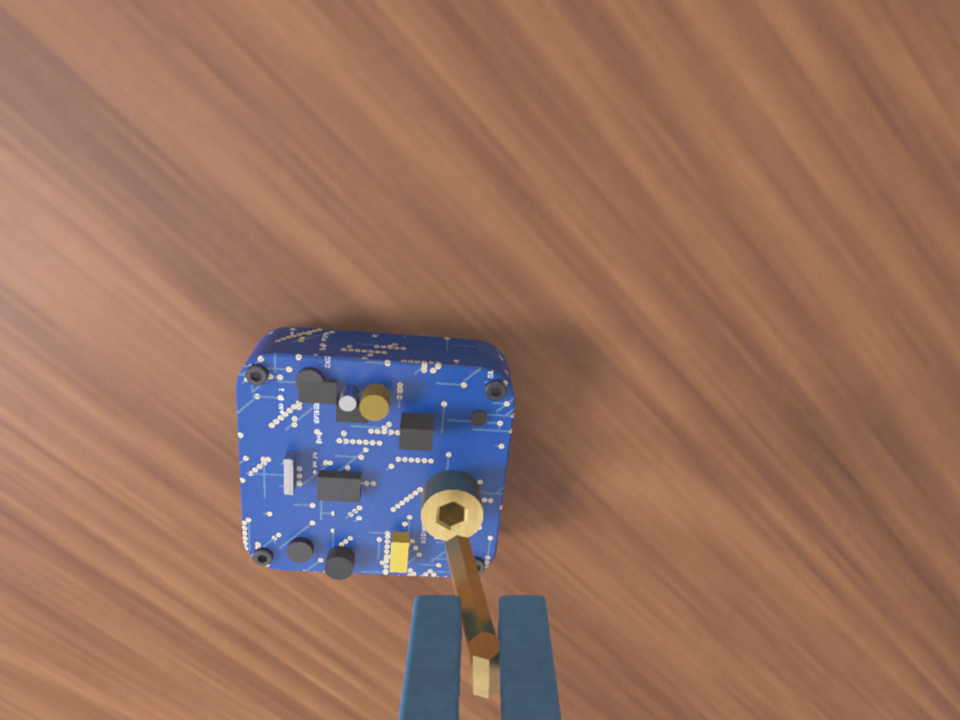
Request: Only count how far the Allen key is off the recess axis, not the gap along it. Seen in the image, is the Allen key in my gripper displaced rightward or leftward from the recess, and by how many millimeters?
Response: Rightward, 1.0 mm
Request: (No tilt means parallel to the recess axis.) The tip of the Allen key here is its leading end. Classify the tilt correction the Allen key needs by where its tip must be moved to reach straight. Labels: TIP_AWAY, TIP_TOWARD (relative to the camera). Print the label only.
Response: TIP_AWAY
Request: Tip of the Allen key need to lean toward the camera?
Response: No
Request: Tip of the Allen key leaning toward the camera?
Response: Yes
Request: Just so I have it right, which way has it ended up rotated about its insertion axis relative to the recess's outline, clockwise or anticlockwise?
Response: Anticlockwise
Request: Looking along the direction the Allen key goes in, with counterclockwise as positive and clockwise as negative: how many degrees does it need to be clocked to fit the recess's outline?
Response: -7°
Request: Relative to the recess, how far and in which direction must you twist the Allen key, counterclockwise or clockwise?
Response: Twist it 7° clockwise.
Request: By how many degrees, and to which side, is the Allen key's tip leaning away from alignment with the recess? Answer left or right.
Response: 10 degrees, left
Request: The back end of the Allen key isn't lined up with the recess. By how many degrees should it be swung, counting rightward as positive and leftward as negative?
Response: -10°
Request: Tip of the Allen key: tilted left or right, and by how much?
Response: Left by 10°
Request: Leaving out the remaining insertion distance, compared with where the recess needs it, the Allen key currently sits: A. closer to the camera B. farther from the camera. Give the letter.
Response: B
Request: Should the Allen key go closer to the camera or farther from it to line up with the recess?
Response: Closer
